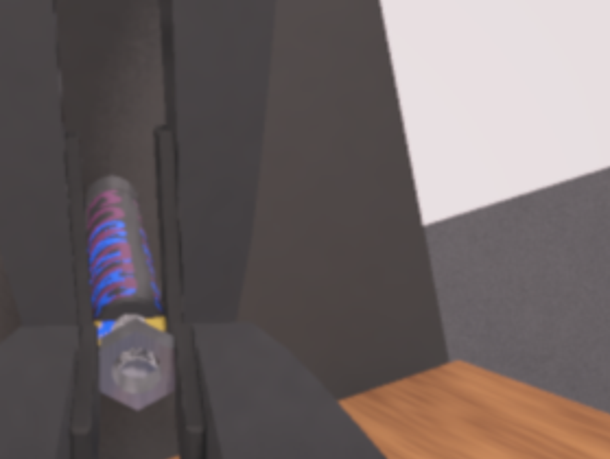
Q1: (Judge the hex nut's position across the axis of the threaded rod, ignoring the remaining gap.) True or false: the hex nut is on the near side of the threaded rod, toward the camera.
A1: True
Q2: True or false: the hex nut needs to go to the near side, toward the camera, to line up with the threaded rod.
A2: False
